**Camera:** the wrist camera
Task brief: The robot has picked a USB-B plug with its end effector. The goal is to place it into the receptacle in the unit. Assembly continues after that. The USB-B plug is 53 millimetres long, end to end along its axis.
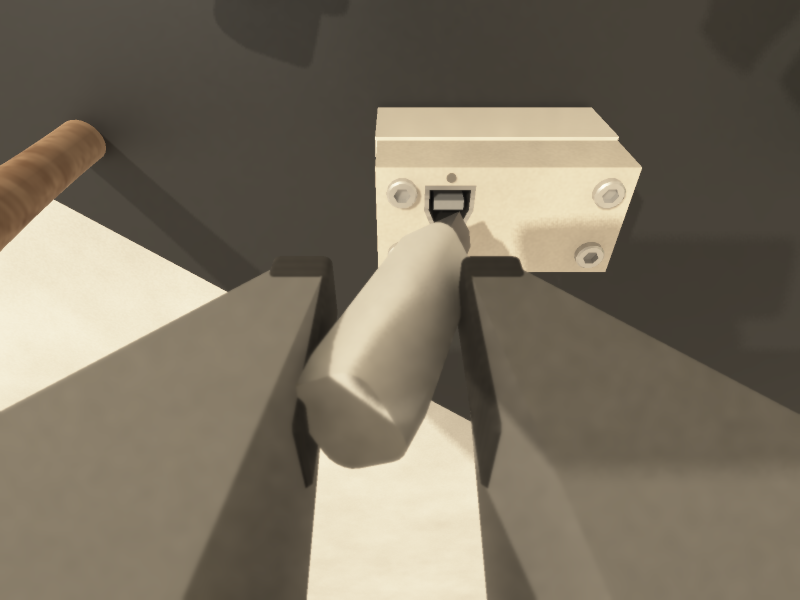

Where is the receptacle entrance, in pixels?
(449, 206)
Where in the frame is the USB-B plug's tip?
(449, 235)
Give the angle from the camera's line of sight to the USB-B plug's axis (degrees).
24
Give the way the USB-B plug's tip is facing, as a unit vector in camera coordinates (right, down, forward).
[0.29, -0.46, 0.84]
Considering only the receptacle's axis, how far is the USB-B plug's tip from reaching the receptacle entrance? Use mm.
11.9 mm
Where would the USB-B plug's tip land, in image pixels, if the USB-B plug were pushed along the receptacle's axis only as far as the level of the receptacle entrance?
(444, 205)
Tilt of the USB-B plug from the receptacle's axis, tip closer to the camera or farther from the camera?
Farther
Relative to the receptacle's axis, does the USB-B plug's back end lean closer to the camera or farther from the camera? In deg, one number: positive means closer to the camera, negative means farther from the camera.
14
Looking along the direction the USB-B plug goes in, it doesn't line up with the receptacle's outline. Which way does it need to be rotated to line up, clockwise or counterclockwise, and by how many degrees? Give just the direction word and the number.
clockwise 32
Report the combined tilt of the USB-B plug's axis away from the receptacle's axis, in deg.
20
